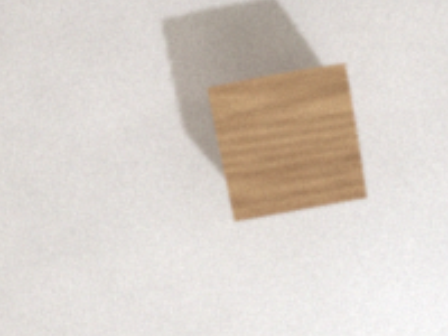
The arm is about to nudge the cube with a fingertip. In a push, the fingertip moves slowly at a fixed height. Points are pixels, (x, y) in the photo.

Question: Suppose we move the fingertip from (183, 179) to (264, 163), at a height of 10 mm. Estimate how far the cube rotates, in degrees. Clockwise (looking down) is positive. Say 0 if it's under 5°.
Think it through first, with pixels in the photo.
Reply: In the photo, it goes mostly right.
The center of mass is at (285, 137).
The push's line passes below the center of mass.
Pushing right, below the center of mass, turns it counterclockwise.
Answer: -15
